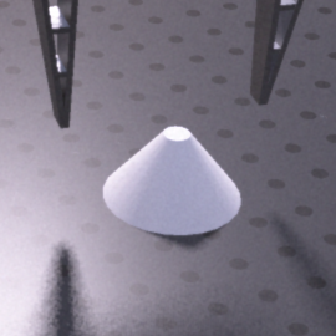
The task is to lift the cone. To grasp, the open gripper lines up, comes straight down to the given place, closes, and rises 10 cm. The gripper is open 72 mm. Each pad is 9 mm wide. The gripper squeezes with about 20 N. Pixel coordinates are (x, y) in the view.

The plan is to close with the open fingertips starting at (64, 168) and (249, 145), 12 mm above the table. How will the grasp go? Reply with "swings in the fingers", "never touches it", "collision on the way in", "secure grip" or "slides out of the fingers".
slides out of the fingers
